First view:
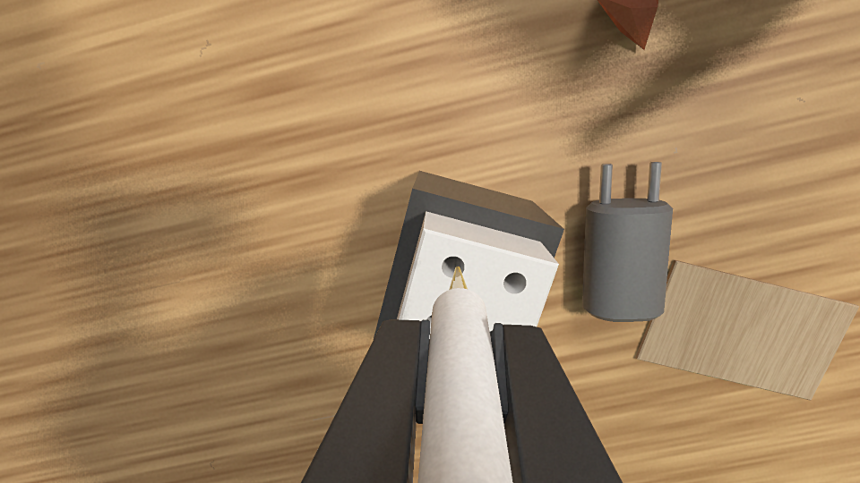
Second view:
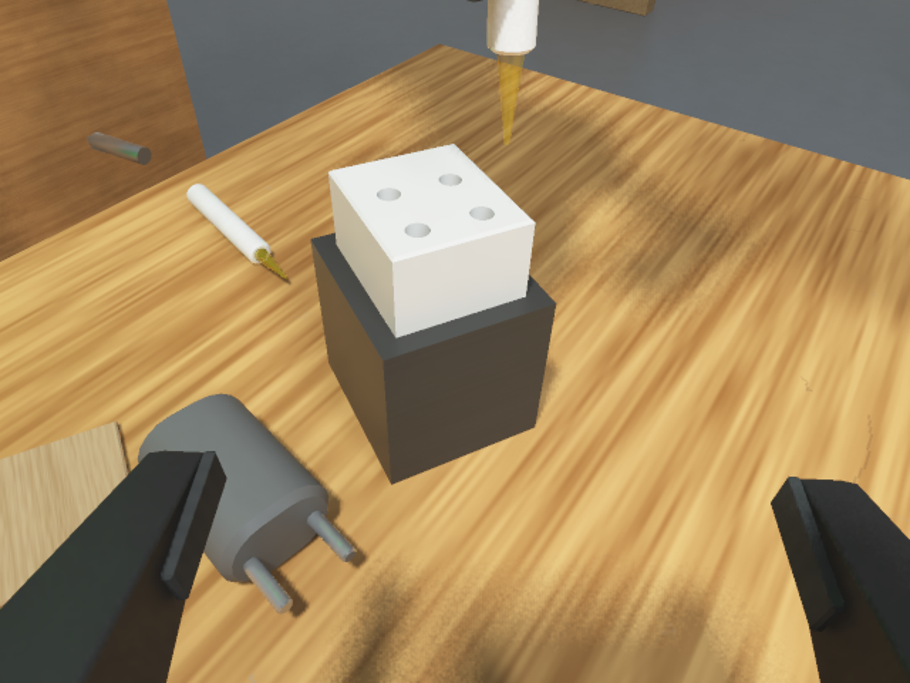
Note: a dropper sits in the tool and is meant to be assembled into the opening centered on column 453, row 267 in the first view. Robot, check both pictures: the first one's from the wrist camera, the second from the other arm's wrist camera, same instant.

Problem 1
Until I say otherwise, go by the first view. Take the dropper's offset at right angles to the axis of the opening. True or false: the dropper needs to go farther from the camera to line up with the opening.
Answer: True
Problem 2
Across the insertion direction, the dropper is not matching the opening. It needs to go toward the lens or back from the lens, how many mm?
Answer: Back from the lens, 6.5 mm.
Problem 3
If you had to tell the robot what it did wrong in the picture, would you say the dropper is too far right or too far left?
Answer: I'd say it's too far right.
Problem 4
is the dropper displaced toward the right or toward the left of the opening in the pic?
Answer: toward the right
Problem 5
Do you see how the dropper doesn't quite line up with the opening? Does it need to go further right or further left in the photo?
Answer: It needs to go further left.
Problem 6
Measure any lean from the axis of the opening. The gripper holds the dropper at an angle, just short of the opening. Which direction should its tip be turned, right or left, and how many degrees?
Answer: Left, 2 degrees
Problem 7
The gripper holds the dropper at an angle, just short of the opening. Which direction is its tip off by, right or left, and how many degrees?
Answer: Right, 2 degrees
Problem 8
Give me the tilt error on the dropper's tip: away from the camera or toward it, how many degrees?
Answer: Toward the camera, 4°
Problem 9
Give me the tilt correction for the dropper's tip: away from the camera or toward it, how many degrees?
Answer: Away from the camera, 4°
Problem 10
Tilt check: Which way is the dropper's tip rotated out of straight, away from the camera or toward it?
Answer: The tip is rotated 4° toward the camera.
